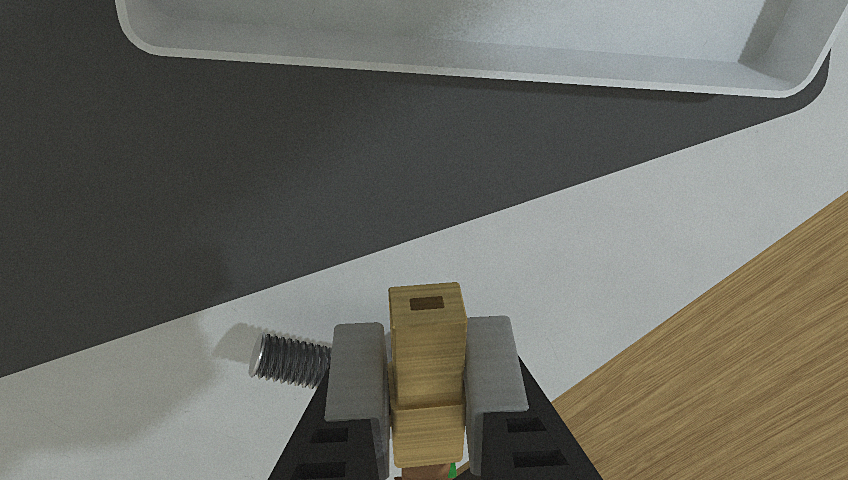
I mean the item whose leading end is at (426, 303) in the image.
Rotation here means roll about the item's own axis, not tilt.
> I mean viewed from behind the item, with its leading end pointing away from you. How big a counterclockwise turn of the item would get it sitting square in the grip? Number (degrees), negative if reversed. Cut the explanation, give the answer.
4
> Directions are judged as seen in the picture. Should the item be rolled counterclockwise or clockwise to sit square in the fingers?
clockwise
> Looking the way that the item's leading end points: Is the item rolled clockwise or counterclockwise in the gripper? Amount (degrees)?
clockwise, 4°
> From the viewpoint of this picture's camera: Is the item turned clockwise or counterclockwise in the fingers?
counterclockwise
